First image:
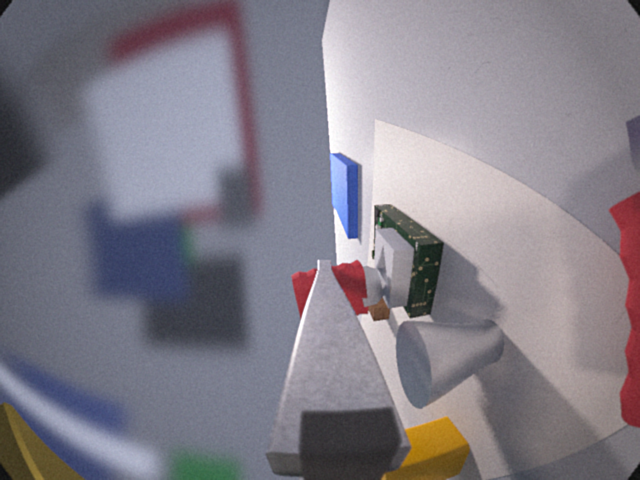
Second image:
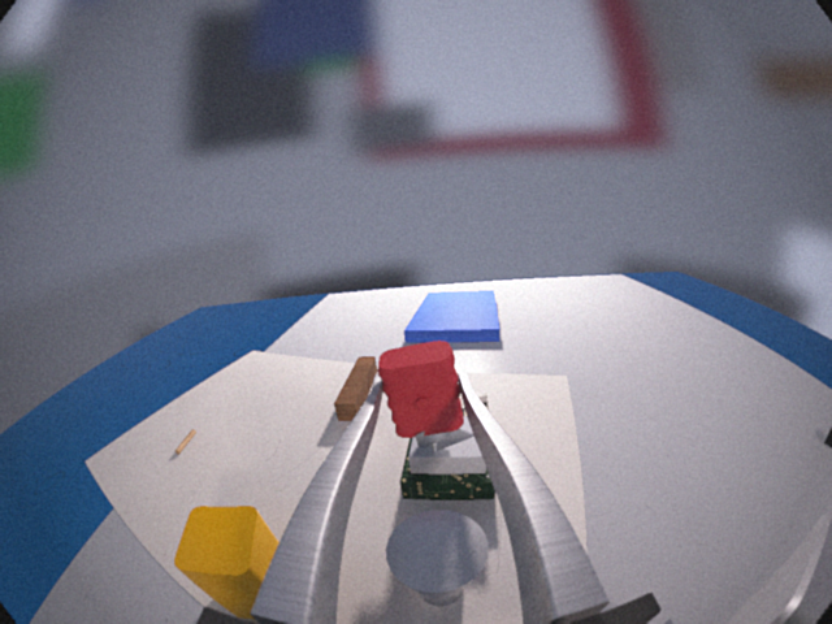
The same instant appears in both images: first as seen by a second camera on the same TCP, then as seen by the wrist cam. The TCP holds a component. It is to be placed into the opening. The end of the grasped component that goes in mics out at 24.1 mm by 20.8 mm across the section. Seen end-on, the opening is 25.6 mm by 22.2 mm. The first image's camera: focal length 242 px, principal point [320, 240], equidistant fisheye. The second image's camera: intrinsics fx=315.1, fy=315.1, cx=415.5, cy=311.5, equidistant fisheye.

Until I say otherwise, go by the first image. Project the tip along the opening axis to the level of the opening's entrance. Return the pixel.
[383, 282]

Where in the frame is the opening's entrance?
[382, 267]

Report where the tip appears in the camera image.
[378, 283]

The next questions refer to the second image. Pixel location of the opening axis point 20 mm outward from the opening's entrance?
[447, 406]

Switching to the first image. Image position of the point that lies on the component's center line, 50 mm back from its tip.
[301, 300]

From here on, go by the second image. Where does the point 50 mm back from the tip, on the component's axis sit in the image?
[415, 359]

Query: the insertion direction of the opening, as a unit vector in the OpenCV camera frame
[0.09, 0.95, 0.31]

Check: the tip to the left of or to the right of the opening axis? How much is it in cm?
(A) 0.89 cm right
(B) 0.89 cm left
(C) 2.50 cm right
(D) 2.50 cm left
B

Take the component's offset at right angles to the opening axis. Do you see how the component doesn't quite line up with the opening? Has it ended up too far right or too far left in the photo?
It's ended up too far left.

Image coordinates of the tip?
[432, 436]

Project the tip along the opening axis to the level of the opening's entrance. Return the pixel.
[432, 441]

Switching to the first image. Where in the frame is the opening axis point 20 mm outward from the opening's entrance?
[351, 271]

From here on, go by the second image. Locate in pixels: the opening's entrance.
[448, 435]

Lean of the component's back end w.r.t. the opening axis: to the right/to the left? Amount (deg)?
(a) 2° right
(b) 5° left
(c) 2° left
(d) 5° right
b

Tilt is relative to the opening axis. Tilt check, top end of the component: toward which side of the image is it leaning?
Left

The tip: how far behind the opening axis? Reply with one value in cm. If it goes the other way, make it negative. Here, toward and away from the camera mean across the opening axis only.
-0.36

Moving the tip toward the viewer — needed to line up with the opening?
no

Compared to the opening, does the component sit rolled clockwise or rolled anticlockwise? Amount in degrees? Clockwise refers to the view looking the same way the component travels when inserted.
anticlockwise, 8°

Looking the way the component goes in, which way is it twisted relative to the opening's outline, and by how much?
Counterclockwise, 8°

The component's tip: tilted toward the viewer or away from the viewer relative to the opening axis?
away

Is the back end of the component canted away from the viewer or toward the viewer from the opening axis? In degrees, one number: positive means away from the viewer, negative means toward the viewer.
-5

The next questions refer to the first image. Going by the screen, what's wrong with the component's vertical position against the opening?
It's low

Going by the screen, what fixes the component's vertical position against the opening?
Bring it higher
